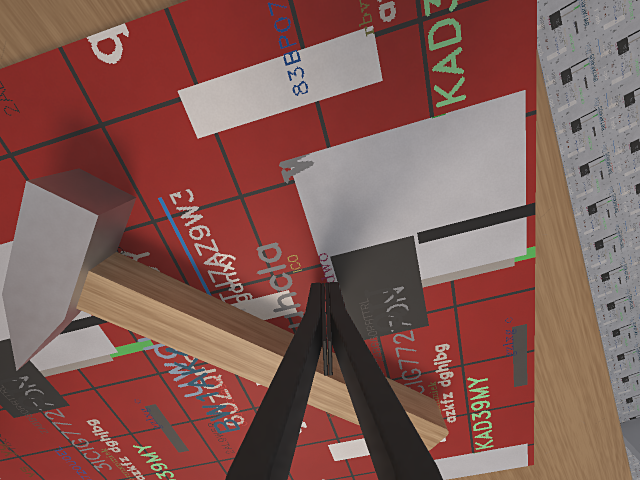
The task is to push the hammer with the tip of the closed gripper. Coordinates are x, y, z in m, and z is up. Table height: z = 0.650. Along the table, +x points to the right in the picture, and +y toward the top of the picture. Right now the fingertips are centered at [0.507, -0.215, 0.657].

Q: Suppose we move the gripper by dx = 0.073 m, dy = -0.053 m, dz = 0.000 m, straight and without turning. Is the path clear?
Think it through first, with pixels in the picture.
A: Path of the gripper's tip: [325, 297] to [456, 377]
Height above the table: 0.007 m to 0.007 m
Nothing is in the way.
Answer: Yes.
